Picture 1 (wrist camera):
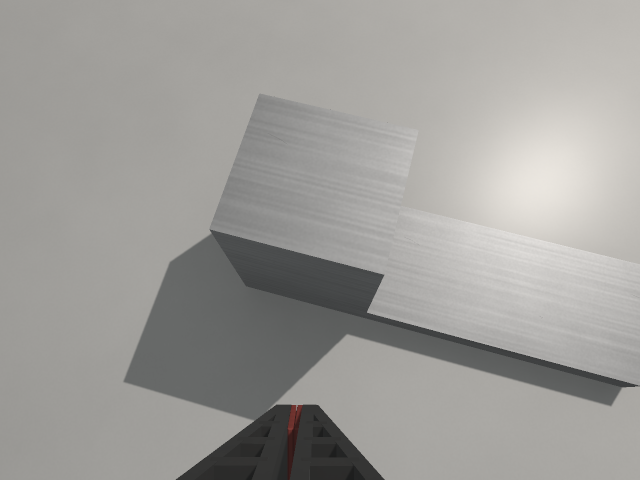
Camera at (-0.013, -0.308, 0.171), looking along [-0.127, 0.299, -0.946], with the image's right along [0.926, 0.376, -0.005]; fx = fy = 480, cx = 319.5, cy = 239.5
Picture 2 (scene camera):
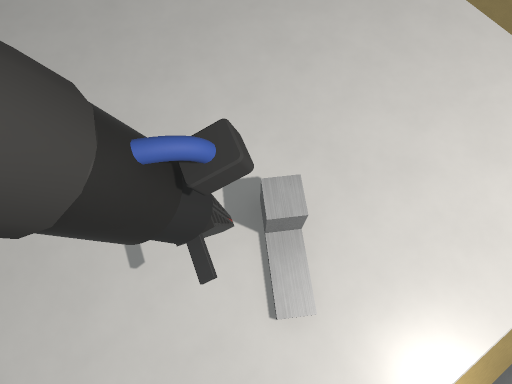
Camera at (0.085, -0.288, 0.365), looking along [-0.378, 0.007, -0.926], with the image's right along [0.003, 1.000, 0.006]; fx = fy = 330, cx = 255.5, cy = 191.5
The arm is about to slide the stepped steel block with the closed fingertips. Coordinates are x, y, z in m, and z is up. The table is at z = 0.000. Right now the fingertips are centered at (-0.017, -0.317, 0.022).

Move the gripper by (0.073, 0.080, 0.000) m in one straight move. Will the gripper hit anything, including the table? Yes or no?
No

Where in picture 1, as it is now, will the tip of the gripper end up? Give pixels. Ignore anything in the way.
(607, 272)

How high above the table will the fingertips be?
0.022 m

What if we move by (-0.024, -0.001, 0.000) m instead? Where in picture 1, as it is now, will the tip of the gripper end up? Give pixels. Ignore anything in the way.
(221, 401)
